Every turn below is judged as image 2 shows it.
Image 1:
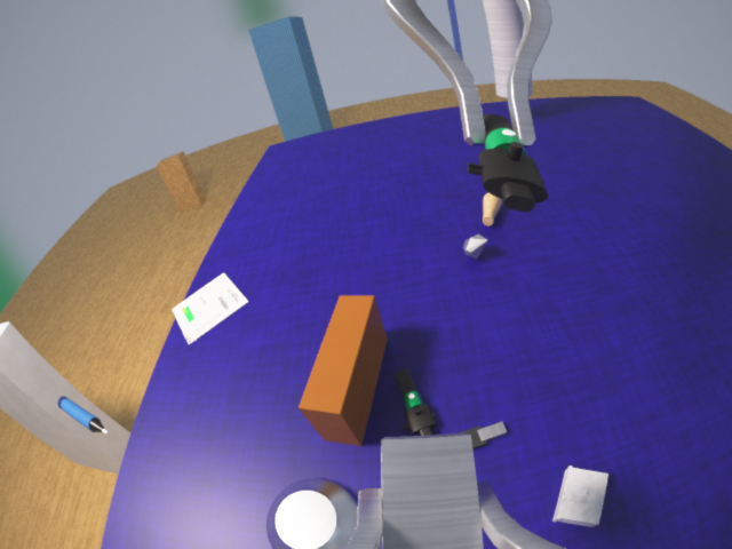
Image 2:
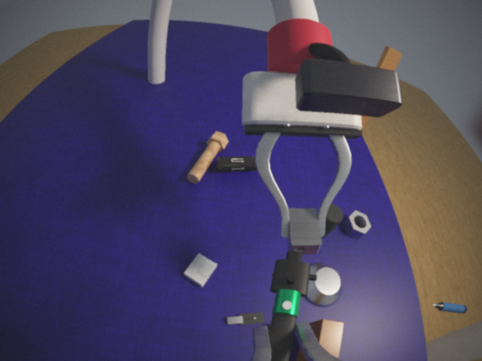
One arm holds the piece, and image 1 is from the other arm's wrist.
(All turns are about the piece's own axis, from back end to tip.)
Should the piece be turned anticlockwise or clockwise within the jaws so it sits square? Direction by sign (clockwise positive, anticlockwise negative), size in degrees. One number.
3
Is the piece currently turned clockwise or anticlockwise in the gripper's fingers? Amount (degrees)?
3° anticlockwise
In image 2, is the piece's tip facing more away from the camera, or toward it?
away
